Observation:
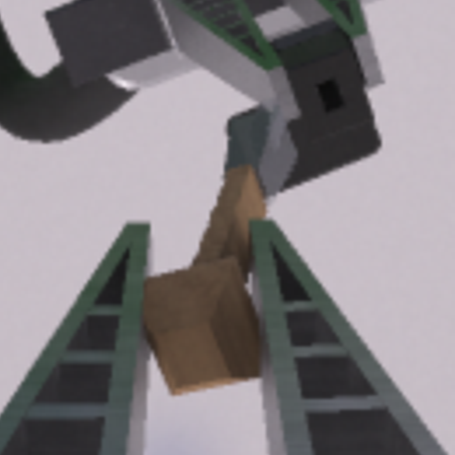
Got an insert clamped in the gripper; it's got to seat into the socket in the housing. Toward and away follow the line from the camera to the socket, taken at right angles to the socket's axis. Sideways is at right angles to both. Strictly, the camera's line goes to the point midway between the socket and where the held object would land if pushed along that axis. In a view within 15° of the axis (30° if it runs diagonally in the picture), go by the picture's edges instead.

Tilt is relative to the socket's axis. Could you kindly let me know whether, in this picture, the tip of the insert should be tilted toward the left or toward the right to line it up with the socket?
The tip should be tilted toward the left.
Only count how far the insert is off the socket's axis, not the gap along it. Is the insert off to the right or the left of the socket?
It's off to the left.
